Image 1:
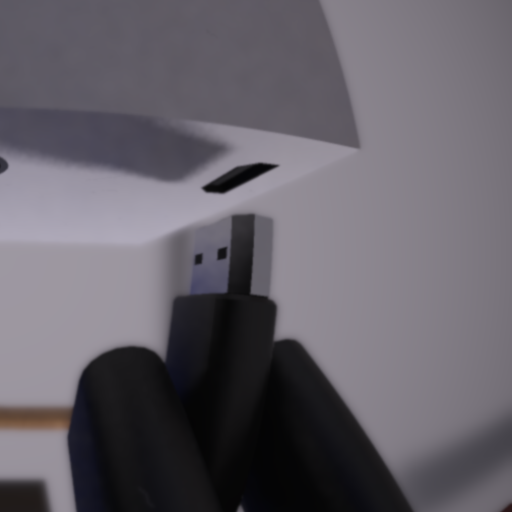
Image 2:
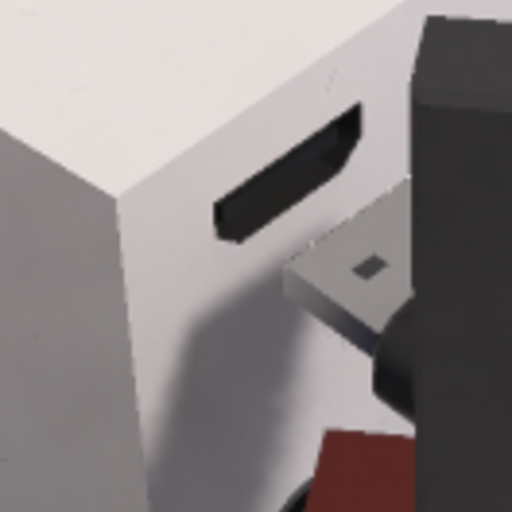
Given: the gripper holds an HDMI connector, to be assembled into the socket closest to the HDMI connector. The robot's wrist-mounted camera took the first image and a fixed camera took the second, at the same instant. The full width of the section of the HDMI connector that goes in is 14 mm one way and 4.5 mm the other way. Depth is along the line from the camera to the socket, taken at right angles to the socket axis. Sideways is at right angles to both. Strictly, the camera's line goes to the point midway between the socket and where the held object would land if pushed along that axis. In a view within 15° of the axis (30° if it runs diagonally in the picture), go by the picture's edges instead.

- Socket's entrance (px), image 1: (233, 179)
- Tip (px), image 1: (227, 224)
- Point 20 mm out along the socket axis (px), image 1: (238, 340)
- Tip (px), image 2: (352, 235)
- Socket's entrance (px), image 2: (289, 179)
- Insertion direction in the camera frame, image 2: [-0.73, -0.48, 0.48]
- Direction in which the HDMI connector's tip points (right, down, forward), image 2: [-0.72, -0.56, 0.40]
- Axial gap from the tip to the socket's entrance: 5.9 mm
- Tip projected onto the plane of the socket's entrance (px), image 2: (289, 198)
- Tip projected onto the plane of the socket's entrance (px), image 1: (223, 178)
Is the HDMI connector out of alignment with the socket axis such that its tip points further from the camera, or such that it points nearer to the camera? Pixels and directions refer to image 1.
Further
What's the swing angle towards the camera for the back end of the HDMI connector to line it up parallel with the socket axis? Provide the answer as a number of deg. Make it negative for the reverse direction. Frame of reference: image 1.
-4
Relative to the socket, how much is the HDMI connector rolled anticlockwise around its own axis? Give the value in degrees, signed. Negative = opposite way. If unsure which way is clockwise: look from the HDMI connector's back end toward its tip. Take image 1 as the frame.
-1
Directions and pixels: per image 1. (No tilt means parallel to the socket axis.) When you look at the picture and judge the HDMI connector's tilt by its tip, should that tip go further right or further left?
The tip should go further left.
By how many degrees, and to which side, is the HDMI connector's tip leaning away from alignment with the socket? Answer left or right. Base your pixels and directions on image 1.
6 degrees, right
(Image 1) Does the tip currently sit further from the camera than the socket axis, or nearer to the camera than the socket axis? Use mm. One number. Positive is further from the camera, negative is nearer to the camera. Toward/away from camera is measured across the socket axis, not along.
-0.9
